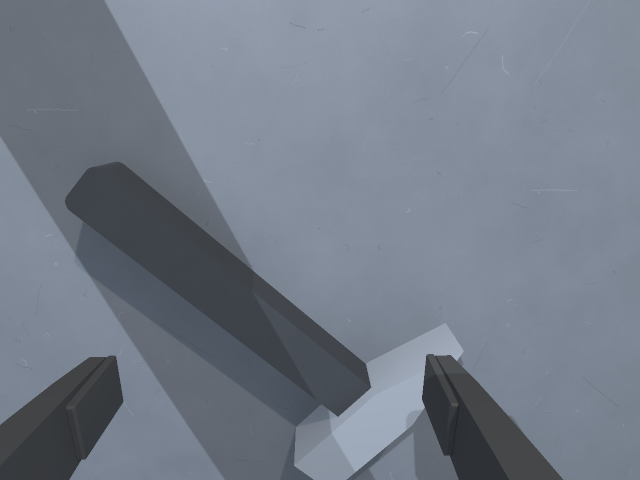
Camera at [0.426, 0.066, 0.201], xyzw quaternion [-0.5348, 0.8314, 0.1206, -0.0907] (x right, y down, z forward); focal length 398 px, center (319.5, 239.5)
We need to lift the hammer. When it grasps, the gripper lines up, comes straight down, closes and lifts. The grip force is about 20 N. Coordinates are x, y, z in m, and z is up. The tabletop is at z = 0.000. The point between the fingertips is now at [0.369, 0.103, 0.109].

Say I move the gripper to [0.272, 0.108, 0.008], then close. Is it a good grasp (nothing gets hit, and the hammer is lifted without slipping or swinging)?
Yes

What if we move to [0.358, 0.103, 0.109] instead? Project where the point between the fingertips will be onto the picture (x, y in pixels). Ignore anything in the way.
[291, 408]

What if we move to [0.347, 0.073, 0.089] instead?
[393, 357]
